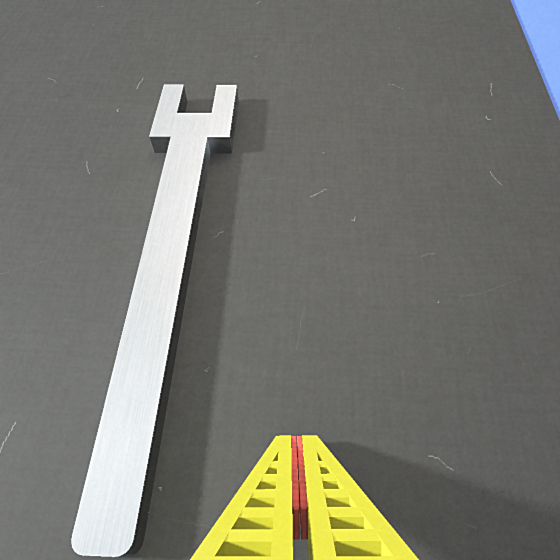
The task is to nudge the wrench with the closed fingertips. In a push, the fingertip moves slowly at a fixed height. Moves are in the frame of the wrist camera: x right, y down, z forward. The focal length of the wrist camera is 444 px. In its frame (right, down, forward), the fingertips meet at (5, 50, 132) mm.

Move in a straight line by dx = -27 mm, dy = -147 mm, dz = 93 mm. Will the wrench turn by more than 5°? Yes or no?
No
